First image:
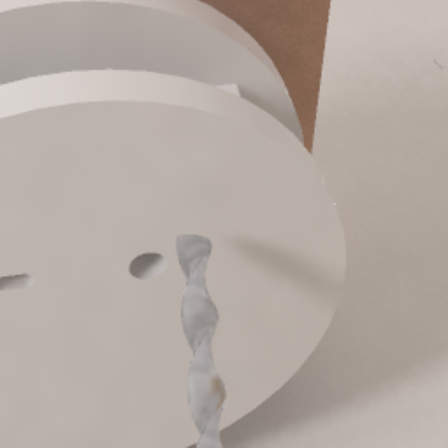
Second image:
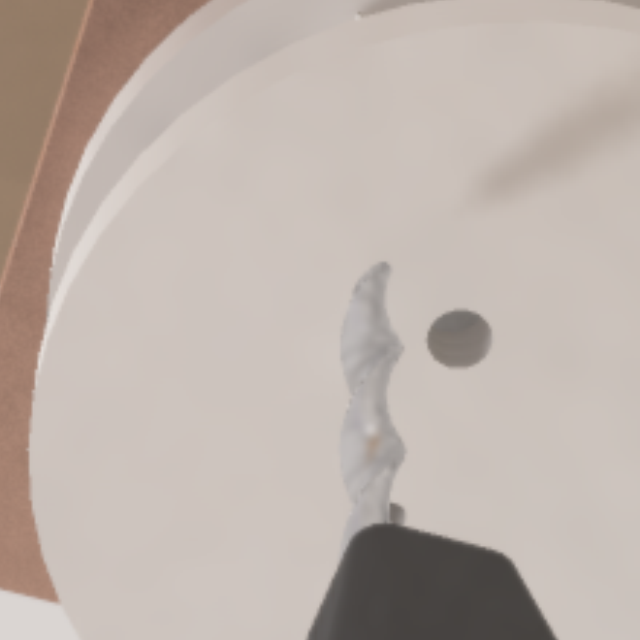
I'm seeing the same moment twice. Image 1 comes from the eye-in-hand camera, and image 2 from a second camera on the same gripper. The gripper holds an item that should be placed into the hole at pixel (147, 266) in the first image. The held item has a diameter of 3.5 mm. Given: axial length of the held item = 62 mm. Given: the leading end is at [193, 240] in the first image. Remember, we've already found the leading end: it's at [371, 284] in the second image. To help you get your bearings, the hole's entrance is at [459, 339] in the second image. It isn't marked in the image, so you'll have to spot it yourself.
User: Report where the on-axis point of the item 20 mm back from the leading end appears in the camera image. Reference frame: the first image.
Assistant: [208, 408]

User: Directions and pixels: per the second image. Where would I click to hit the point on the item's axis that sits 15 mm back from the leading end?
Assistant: [373, 454]

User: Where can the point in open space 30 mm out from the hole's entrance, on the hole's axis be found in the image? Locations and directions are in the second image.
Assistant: [513, 639]

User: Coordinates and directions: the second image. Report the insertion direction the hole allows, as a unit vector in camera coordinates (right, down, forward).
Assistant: [-0.05, -0.38, 0.92]

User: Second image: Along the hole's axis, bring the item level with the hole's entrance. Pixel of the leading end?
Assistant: [368, 255]

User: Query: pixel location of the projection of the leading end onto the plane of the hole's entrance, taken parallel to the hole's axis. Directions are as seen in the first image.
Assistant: [185, 213]

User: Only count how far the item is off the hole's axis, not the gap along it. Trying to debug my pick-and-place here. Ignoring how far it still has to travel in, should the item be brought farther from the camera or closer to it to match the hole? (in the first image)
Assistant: Farther

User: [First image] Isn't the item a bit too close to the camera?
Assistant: Yes

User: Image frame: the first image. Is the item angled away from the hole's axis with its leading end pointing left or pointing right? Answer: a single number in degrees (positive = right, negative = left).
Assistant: +9

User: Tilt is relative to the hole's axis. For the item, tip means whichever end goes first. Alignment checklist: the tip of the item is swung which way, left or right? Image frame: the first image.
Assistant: right

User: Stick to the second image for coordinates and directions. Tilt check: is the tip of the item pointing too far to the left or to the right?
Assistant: right

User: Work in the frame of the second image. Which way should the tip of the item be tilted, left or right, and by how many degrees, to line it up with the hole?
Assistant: Left, 4 degrees
